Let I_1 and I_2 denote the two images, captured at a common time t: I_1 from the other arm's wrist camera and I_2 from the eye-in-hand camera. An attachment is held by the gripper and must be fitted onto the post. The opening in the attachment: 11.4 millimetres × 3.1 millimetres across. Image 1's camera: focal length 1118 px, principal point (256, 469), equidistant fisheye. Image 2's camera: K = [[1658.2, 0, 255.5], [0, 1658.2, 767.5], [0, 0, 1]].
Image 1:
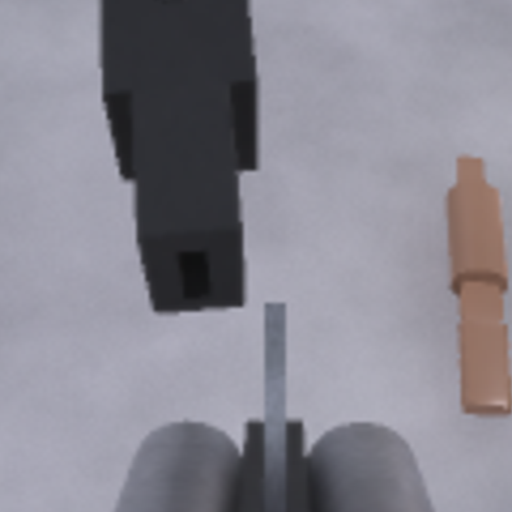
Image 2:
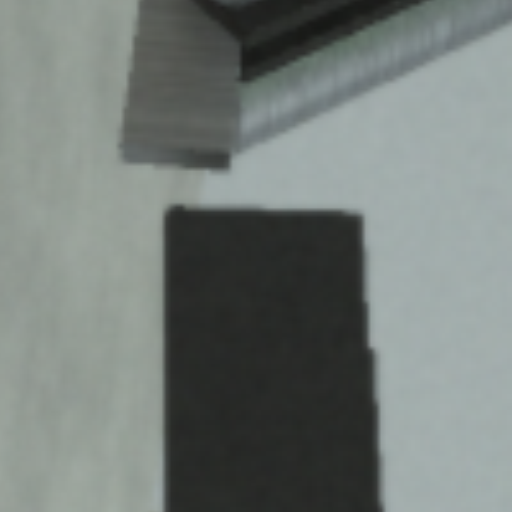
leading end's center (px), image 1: (195, 275)
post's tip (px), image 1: (275, 324)
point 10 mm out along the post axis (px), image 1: (275, 250)
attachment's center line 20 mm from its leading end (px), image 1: (184, 122)
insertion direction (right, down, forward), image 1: [-0.01, 0.94, -0.35]
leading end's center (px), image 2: (261, 244)
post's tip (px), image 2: (174, 157)
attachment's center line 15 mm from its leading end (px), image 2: (263, 370)
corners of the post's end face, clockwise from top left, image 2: (118, 142), (231, 153), (230, 172), (119, 161)
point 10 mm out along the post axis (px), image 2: (165, 234)
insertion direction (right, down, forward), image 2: [0.06, -0.88, 0.48]
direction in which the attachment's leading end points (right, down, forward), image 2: [-0.01, -0.92, 0.39]
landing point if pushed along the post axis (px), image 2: (262, 235)
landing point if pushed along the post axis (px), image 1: (194, 286)
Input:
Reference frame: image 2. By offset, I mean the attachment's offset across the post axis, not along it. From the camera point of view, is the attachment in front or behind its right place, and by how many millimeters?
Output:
Behind, 8.3 mm
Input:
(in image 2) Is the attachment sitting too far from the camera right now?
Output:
Yes
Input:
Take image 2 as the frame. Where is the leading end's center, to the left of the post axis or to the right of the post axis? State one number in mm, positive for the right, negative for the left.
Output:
9.1
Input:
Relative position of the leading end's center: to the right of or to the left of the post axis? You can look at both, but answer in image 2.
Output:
right
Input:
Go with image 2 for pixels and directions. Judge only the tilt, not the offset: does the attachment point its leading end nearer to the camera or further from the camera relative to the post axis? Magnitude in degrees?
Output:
5 degrees nearer
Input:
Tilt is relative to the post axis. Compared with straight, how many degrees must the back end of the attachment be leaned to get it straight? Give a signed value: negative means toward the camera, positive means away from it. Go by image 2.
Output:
-5°
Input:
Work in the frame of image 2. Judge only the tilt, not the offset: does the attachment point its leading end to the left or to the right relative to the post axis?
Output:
left
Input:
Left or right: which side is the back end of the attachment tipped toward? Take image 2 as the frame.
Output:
Right
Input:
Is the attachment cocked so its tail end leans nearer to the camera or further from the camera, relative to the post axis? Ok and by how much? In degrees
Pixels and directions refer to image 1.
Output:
4 degrees nearer
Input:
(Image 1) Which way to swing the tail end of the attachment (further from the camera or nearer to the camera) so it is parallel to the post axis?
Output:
further
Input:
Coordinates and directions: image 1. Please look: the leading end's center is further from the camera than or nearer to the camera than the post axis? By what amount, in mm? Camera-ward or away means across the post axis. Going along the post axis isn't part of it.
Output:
8.5 mm nearer
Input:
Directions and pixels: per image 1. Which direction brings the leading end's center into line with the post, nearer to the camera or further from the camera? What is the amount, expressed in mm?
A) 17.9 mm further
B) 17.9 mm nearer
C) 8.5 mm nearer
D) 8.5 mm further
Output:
D
